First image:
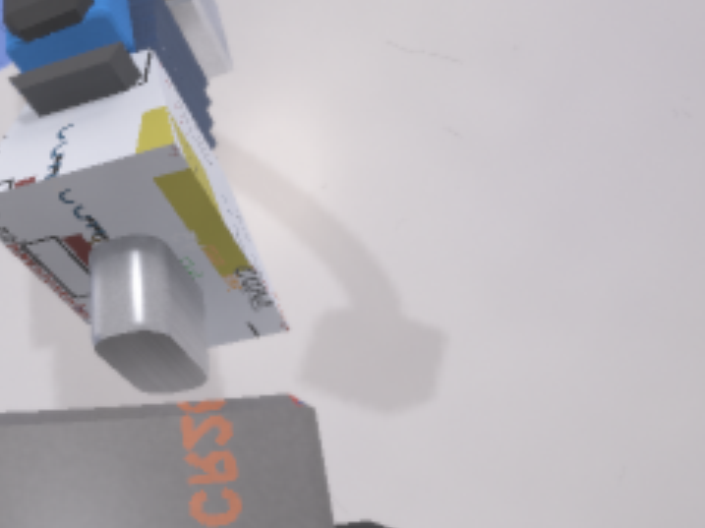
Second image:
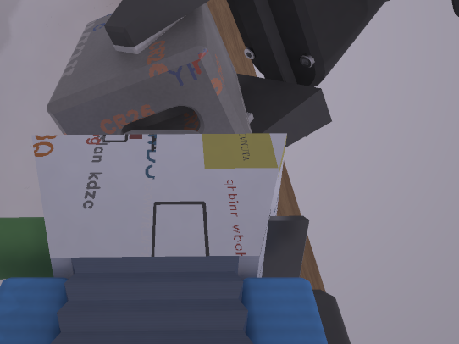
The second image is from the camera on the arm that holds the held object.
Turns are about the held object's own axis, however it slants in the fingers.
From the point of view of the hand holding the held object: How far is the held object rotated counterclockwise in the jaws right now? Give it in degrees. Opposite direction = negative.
0
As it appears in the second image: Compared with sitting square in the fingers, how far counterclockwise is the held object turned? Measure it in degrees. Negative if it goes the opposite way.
0
